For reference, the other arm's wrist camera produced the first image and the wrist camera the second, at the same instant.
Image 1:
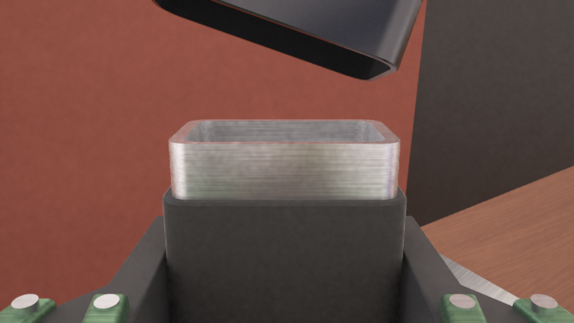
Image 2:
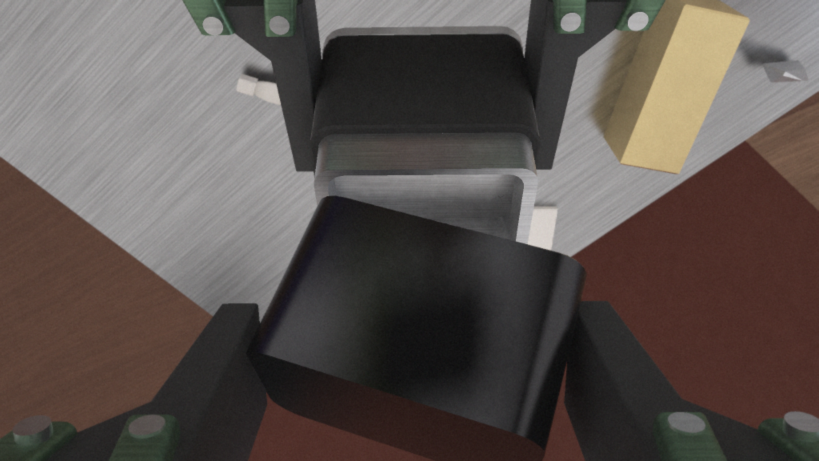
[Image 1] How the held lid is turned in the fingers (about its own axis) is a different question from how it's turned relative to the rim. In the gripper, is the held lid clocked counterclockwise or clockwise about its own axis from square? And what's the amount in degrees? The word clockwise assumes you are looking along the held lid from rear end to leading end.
2° counterclockwise
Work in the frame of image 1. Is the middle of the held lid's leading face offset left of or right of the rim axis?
Left
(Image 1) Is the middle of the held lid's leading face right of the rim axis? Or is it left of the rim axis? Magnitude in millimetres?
4.3 mm left
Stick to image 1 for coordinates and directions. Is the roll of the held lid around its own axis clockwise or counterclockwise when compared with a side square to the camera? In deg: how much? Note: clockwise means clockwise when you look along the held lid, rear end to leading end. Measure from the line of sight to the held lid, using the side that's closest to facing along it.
4° clockwise
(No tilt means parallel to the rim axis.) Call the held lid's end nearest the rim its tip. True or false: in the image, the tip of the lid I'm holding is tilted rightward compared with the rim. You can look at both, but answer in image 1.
False
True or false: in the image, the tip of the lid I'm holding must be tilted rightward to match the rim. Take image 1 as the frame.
True
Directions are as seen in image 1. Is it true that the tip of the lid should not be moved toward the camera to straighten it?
Yes
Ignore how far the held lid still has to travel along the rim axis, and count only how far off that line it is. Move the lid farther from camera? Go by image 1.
Yes
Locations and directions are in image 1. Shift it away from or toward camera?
Away
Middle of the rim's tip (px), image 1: (284, 130)
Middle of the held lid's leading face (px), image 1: (264, 35)
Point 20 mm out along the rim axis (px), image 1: (284, 44)
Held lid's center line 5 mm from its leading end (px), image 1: (272, 12)
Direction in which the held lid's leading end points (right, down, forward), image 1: [-0.32, 0.94, 0.07]
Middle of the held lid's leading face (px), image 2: (447, 266)
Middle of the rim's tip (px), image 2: (425, 216)
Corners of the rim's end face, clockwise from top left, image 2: (311, 170), (540, 168), (525, 256), (324, 257)
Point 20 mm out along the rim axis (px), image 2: (426, 281)
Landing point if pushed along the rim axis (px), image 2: (443, 193)
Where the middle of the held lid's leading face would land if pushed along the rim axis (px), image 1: (266, 136)
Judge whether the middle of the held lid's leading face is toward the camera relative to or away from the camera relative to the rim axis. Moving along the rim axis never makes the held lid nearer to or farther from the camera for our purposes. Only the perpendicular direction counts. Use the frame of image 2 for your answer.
Toward
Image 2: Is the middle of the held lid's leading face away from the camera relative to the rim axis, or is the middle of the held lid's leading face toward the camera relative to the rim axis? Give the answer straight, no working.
Toward
